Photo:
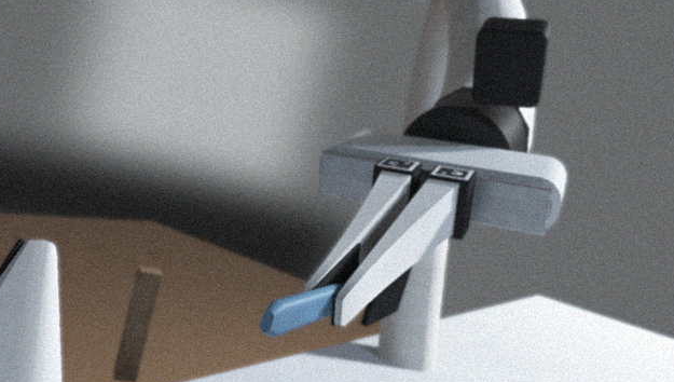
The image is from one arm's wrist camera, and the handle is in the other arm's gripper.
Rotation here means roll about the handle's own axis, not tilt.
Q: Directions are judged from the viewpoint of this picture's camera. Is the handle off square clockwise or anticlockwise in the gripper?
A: Clockwise
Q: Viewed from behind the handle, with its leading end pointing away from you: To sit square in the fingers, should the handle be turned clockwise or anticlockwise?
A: Clockwise
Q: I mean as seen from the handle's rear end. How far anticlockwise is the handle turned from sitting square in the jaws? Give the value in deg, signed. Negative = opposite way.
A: 8.5
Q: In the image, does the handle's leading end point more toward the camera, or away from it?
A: Toward
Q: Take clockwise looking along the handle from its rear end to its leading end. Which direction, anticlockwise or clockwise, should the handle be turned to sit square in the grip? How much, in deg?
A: Clockwise, 8.5 deg
